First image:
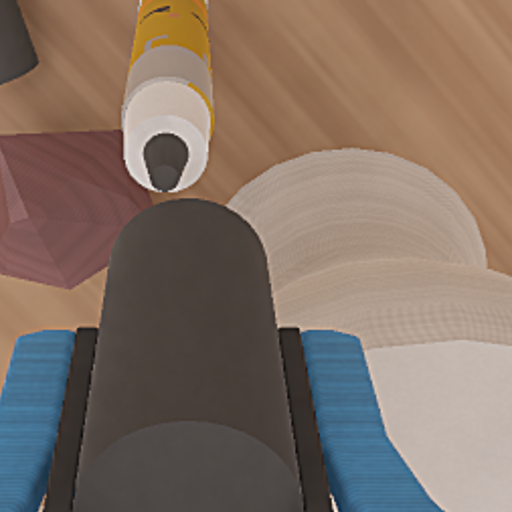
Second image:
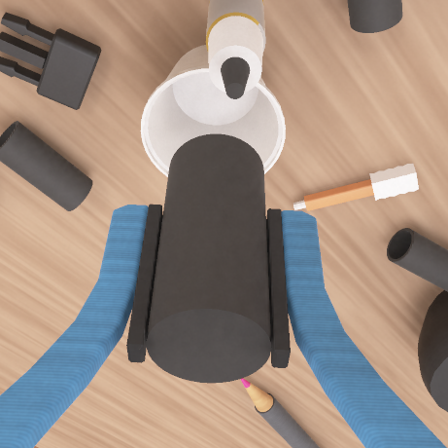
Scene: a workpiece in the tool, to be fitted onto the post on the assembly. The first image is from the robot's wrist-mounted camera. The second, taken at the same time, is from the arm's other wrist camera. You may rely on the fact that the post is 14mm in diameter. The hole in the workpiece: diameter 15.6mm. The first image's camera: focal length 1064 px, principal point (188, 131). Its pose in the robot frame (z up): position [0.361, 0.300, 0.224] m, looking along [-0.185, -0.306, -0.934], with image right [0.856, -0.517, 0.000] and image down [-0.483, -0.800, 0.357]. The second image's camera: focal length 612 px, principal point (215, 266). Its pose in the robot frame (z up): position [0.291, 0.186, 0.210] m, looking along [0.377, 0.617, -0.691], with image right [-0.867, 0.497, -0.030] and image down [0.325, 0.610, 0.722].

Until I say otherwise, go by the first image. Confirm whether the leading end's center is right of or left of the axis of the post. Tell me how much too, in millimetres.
right, 3.3 mm
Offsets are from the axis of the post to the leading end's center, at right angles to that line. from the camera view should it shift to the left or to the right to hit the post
to the left
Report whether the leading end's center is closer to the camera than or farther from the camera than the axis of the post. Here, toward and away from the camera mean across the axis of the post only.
closer
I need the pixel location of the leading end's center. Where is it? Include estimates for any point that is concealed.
(188, 269)
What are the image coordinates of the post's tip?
(164, 178)
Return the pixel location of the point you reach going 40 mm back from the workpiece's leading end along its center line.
(188, 501)
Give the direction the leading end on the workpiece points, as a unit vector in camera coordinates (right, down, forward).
[0.00, -0.35, 0.94]
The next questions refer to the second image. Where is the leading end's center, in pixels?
(216, 173)
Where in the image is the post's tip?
(235, 91)
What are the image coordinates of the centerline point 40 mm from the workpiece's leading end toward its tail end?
(209, 338)
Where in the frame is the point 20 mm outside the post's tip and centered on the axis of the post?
(234, 142)
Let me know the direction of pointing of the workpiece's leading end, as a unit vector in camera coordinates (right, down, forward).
[0.03, -0.73, 0.69]
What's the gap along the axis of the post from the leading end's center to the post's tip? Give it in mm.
29.0 mm
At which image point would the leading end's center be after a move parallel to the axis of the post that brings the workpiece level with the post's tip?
(220, 94)
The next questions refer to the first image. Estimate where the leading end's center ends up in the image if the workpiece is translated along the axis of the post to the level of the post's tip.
(188, 172)
